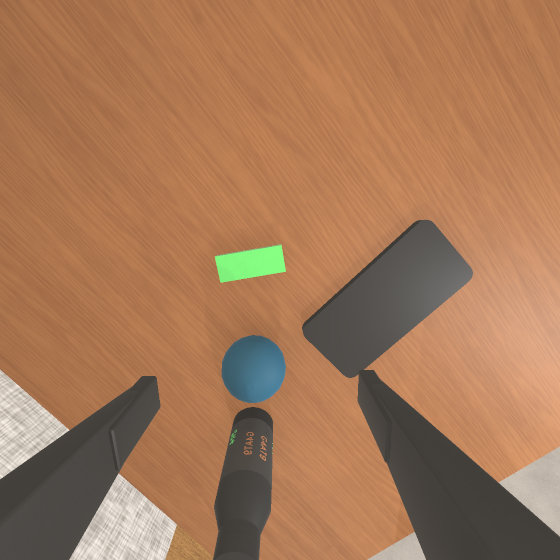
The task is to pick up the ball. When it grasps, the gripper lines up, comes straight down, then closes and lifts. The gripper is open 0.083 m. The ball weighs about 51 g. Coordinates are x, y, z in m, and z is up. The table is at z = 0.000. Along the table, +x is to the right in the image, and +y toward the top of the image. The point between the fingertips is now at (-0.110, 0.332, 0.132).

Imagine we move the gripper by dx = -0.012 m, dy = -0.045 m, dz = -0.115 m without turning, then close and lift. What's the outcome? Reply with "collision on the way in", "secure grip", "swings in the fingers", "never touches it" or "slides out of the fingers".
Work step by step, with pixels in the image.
Open fingertips: (209, 356) and (302, 353)
Their height above the table: 0.017 m
Way in: clear.
The fingers overlap it by 0.037 m from their tips.
Width at the pads: 0.054 m
Once gripped, the pads press on it head-on.
Weight: about 51 g
Center of mass: (253, 367), 0.007 m horizontally from the middle of where it's gripped
The pads can hold that.
Answer: secure grip
